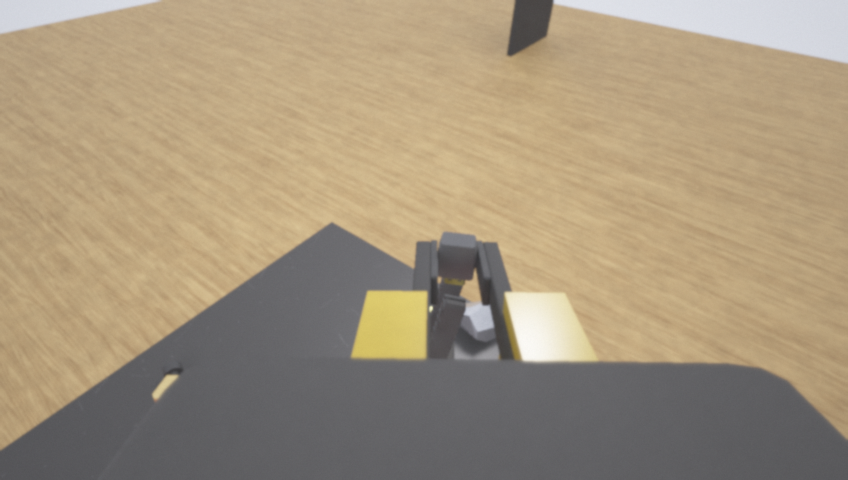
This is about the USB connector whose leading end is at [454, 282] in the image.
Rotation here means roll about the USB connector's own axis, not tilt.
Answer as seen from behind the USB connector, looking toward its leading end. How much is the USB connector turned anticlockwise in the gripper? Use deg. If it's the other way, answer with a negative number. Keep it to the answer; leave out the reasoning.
-7.4
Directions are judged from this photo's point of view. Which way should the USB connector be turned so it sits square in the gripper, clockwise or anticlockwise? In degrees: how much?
7.4 degrees anticlockwise
